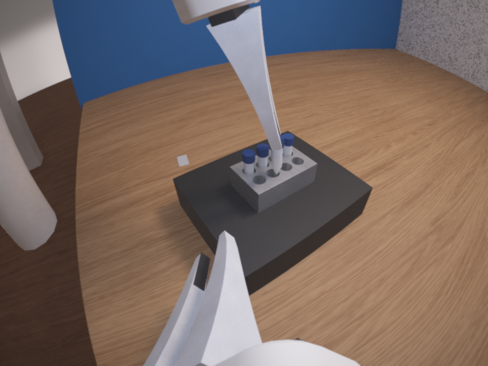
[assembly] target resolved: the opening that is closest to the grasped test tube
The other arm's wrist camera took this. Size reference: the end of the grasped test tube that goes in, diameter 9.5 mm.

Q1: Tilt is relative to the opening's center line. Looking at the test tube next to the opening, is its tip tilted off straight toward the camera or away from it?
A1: Its tip is tilted off toward the camera.
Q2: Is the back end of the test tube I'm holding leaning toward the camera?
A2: No.
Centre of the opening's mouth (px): (272, 173)
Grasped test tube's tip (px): (276, 173)
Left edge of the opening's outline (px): (266, 172)
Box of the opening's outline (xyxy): [266, 168, 279, 177]
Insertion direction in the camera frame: [0.03, 0.74, 0.67]
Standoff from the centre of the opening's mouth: 0 mm
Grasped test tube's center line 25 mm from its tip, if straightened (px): (277, 152)
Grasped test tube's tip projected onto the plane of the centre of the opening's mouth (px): (276, 173)
